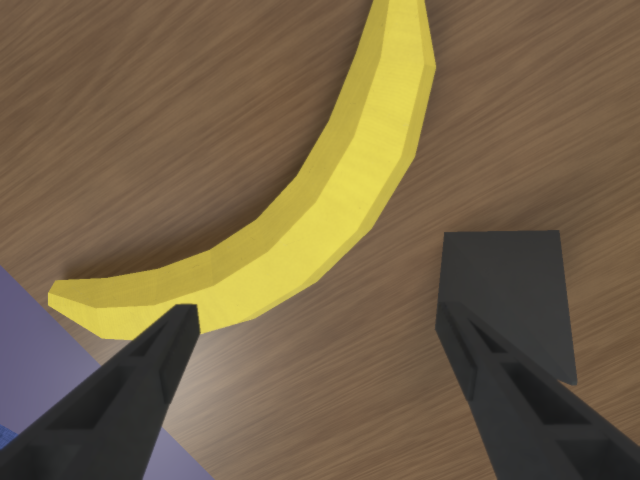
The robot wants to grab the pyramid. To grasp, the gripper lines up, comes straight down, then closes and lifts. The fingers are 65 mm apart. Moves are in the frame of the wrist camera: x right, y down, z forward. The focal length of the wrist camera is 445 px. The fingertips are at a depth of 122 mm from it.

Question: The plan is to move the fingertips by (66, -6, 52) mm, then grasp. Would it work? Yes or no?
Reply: Yes
